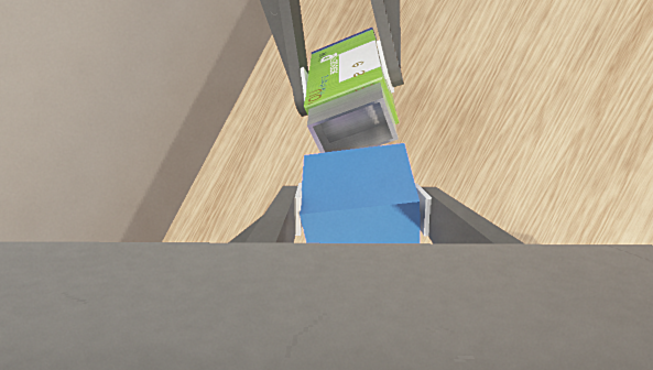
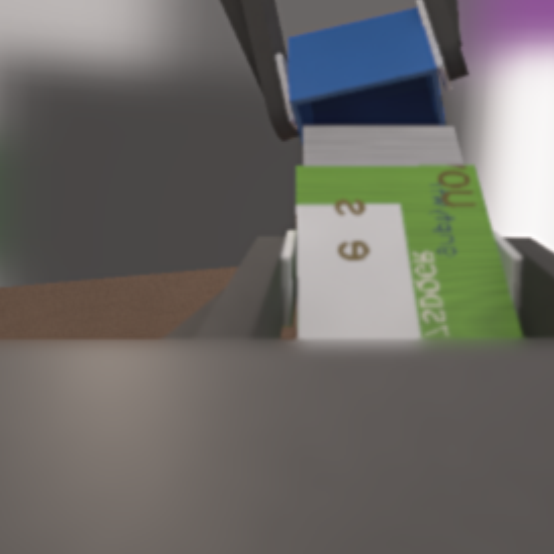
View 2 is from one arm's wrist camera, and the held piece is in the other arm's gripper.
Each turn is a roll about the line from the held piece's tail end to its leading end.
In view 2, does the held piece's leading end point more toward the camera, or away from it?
Toward
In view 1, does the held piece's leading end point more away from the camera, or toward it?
Away
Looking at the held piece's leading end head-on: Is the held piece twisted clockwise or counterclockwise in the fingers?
Clockwise
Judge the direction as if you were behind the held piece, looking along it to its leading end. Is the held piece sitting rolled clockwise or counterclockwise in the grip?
Counterclockwise
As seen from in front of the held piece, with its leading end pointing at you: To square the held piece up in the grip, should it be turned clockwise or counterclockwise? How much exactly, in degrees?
Counterclockwise, 9°
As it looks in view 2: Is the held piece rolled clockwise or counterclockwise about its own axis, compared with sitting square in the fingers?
Clockwise
